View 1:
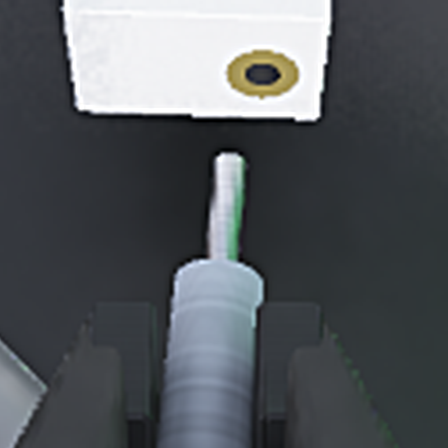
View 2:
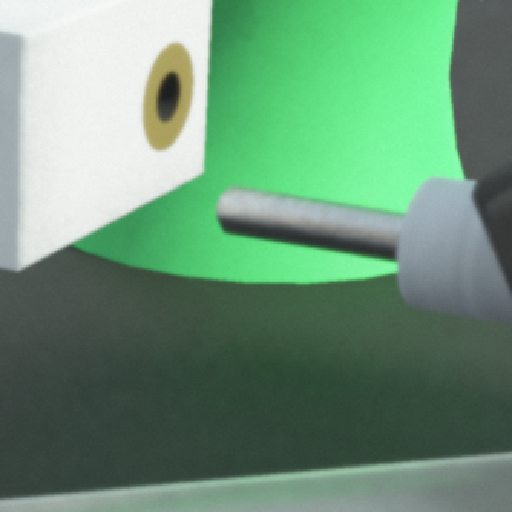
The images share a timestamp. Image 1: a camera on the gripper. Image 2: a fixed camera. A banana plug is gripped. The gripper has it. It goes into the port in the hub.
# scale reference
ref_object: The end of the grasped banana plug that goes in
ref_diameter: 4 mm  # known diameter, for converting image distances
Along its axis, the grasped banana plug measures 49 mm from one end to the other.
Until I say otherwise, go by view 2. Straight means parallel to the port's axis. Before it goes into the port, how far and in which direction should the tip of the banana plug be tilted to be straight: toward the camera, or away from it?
3.0° toward the camera
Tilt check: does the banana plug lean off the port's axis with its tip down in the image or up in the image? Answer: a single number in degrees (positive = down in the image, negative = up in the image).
1.5
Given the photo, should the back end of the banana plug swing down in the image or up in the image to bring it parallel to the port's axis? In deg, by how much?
down, 1.5°
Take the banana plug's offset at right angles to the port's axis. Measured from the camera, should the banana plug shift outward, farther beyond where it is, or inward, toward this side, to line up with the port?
Outward
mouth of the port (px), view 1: (262, 74)
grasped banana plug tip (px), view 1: (230, 160)
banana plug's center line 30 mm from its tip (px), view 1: (210, 373)
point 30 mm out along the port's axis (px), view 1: (256, 291)
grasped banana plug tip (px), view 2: (224, 208)
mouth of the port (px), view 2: (168, 96)
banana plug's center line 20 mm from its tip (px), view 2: (449, 245)
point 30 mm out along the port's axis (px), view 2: (509, 156)
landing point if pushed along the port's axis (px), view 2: (144, 193)
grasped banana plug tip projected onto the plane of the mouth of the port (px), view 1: (232, 111)
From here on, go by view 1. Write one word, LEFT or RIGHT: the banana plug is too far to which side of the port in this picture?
LEFT
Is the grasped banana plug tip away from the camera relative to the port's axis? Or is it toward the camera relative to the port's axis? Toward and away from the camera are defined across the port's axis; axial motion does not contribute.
away
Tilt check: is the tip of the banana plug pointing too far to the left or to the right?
right
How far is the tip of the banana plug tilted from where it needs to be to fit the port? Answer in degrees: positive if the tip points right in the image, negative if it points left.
+2.4°
